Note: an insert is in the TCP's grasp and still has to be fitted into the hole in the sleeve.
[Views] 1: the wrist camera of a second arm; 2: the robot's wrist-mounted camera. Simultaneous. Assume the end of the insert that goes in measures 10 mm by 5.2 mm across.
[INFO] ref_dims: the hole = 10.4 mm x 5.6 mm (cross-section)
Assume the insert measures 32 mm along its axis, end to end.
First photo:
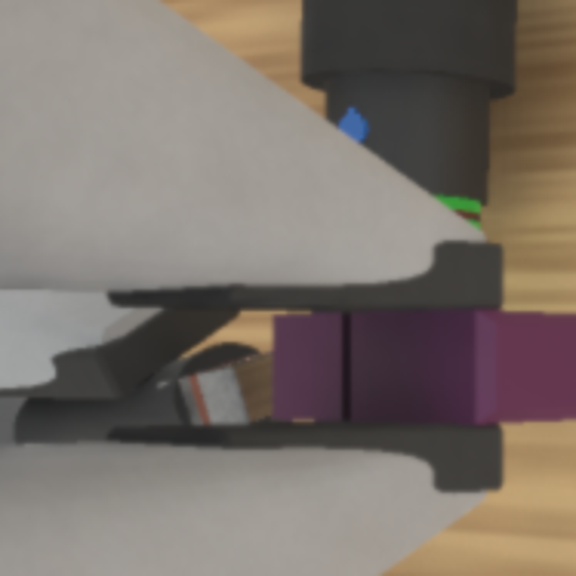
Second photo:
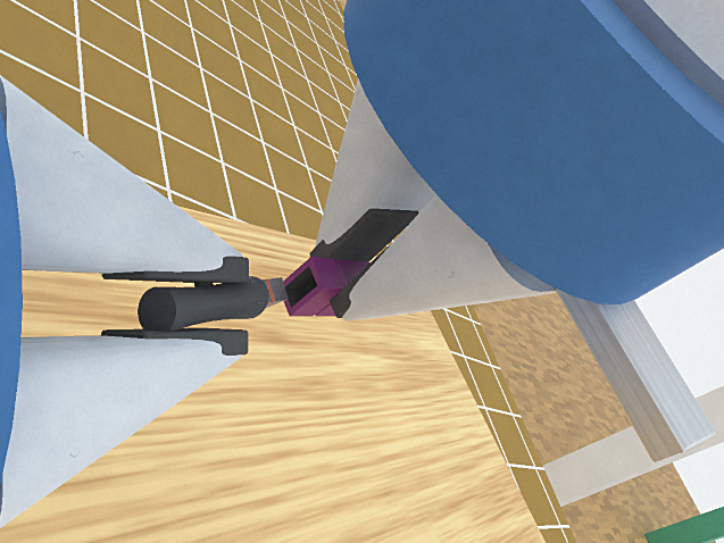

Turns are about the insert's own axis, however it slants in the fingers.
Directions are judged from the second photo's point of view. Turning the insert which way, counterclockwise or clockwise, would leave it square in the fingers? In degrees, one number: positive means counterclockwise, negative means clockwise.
-16.7

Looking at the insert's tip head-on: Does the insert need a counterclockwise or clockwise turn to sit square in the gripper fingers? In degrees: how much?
16.7° counterclockwise

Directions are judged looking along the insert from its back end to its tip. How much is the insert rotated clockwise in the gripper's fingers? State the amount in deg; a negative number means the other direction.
-16.7

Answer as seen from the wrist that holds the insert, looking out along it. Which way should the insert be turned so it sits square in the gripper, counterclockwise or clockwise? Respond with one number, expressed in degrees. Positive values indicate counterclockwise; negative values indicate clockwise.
-16.7
